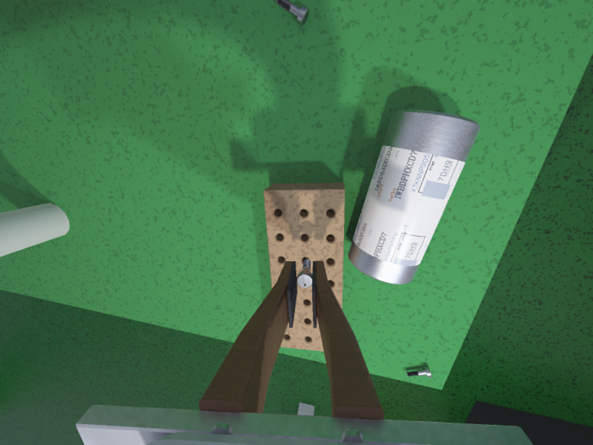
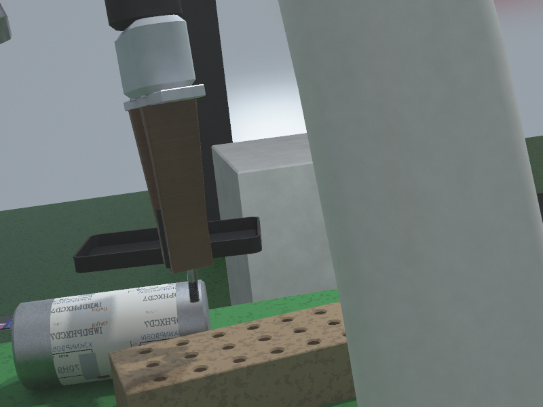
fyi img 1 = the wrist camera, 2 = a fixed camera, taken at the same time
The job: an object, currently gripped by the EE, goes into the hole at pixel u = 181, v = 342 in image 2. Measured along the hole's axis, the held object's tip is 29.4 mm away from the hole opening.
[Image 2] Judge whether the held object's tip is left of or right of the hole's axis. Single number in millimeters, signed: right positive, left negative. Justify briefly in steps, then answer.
Tip at (194, 301), hole at (181, 342)
Gap along the axis ≈ 29.4 mm
Pushed straight in, it lands at (201, 348)
Its miss has a component of 18.2 px right
Scale that way ≈ 1.69 px/mm
Offset = 18.2 / 1.69 = 10.8 mm
Answer: 10.8

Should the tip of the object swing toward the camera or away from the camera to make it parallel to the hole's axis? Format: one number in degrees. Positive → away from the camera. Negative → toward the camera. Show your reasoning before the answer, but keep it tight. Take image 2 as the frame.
If it were straight, the object would be seen about 72° from end-on
It's seen about 75° from end-on
Its back end leans 75 - 72 = 3° away from the camera, so its tip points toward the camera
Answer: 3

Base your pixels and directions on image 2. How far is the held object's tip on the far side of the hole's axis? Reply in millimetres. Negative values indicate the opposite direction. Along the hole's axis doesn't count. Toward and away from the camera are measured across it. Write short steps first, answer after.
Image 2: tip at (194, 301), hole at (181, 342)
Image 1: tip at (307, 262), hole at (330, 238)
Let g be the gap along the axis, d the offset away from image 2's camera, and s the offset to the right in image 2
s ≈ 10.8 mm
In image 2 it looks 22.3 mm out along the axis: 0.94 g + 0.35 d = 22.3
In image 1 it looks -16.2 mm across the axis (right is positive): 0.99 d - 0.12 s = -16.2
Solving: g = 29.3 mm, d = -15.1 mm
Answer: -15.1
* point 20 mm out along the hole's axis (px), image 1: (329, 248)
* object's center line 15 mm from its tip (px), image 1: (305, 273)
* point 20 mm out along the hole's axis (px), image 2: (177, 311)
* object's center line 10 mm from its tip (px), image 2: (193, 284)
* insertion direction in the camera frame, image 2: [0.11, 0.97, 0.20]
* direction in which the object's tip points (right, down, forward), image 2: [0.08, 0.99, 0.14]
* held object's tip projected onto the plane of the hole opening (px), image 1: (311, 246)

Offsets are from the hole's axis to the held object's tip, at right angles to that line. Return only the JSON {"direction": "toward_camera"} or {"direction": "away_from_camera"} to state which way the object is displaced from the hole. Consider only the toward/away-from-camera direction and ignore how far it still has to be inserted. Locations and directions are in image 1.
{"direction": "away_from_camera"}

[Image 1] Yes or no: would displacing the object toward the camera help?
Yes
